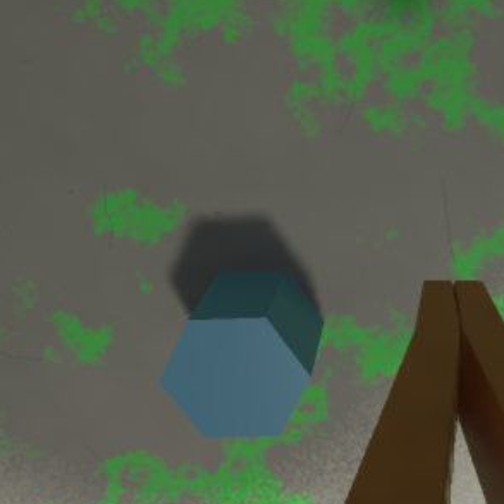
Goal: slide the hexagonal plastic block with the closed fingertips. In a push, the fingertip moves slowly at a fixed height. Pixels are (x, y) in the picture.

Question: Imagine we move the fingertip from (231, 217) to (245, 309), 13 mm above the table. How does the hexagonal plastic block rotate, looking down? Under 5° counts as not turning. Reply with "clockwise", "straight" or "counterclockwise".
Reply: straight
